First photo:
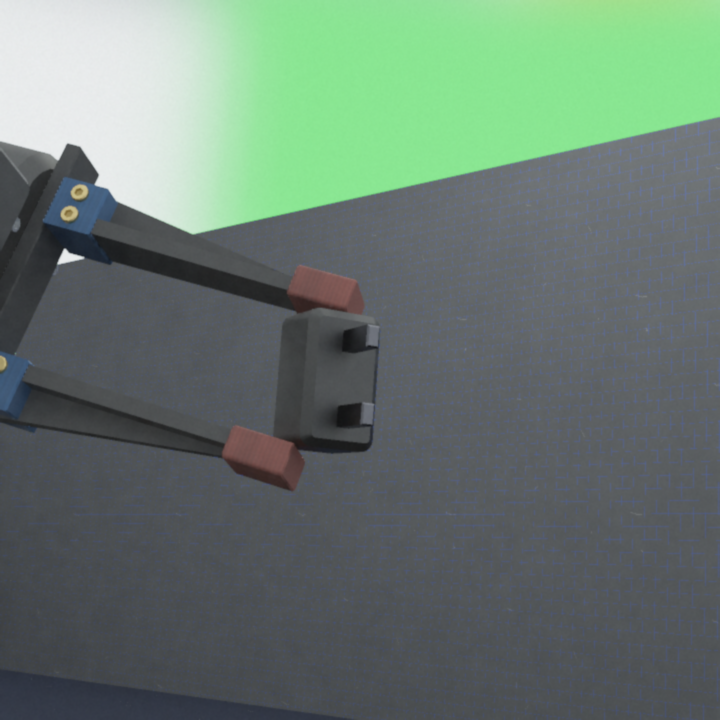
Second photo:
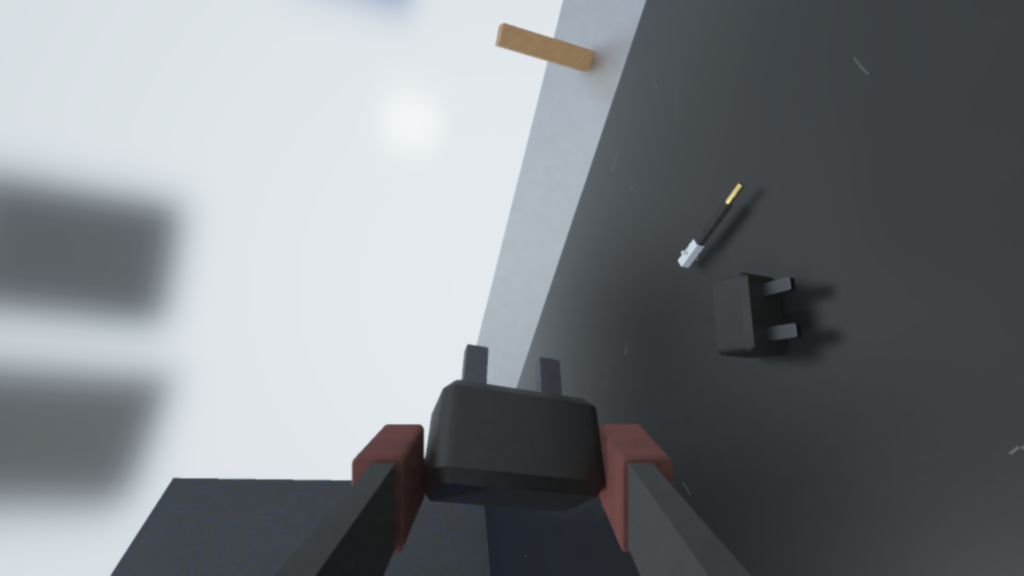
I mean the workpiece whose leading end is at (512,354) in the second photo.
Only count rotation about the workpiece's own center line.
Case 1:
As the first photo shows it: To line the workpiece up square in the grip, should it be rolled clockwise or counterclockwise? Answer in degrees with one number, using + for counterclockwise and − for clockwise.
-18
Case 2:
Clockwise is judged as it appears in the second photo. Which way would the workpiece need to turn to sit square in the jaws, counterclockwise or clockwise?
Counterclockwise
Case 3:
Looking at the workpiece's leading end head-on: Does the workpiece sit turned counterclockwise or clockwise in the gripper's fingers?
Counterclockwise
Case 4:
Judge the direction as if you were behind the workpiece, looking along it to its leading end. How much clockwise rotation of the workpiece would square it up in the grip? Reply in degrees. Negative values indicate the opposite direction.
-18
